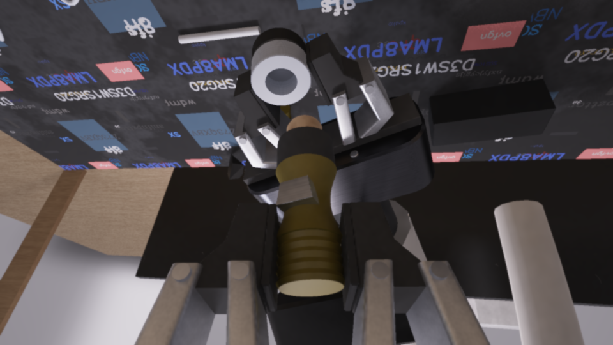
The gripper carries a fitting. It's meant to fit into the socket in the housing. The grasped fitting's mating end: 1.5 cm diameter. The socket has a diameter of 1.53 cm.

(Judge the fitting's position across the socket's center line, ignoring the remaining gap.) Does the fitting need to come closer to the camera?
Yes.
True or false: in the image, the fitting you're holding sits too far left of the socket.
False
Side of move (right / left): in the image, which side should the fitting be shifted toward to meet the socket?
Left
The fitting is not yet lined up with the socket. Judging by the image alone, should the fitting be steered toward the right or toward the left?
Toward the left
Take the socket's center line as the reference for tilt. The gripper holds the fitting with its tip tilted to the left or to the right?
The tip is tilted to the right.
